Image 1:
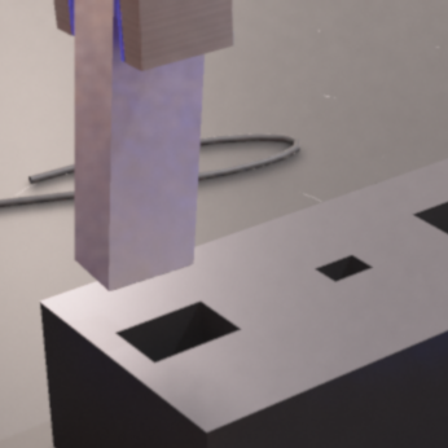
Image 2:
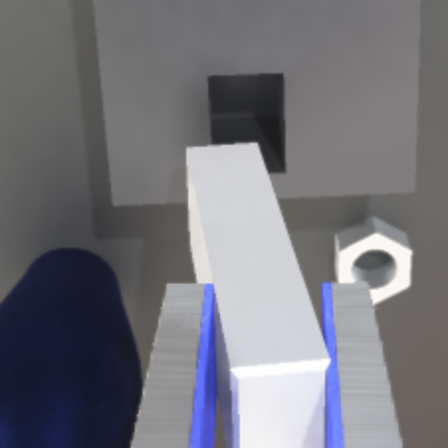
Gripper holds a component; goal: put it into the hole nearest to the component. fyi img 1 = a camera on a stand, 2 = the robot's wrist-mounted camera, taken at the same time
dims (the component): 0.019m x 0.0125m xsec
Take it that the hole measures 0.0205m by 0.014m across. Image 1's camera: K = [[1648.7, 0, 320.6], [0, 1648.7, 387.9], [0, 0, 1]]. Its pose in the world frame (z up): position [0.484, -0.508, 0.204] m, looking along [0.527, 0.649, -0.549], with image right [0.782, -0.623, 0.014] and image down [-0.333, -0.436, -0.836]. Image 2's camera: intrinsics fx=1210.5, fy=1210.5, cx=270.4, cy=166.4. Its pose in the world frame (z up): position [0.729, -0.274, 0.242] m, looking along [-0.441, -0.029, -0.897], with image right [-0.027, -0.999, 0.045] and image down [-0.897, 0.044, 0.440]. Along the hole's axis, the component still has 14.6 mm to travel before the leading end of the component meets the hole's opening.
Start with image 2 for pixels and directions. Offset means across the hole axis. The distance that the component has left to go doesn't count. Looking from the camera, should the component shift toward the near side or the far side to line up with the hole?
Near side

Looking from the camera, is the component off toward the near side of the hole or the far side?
Far side

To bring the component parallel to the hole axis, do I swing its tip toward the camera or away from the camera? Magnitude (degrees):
toward, 1.0°

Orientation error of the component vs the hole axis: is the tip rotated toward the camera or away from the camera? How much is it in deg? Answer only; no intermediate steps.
away, 1.0°

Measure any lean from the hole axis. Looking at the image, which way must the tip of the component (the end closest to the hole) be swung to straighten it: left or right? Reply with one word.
right

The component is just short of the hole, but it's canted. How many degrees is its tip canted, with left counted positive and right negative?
+5.7°
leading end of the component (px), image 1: [134, 265]
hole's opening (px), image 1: [178, 331]
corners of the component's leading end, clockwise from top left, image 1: [80, 263], [156, 240], [187, 266], [110, 291]
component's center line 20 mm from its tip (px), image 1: [136, 174]
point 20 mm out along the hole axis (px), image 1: [174, 240]
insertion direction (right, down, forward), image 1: [-0.01, 0.84, 0.55]
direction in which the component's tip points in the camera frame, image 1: [-0.09, 0.79, 0.60]
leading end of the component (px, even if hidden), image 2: [222, 192]
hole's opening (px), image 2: [247, 125]
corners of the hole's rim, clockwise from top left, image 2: [207, 75], [283, 72], [286, 173], [212, 176]
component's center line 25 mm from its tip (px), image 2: [239, 260]
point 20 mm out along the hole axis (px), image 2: [250, 173]
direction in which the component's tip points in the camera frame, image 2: [-0.14, -0.42, 0.90]
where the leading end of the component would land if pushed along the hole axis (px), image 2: [222, 156]
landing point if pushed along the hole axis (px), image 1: [137, 330]
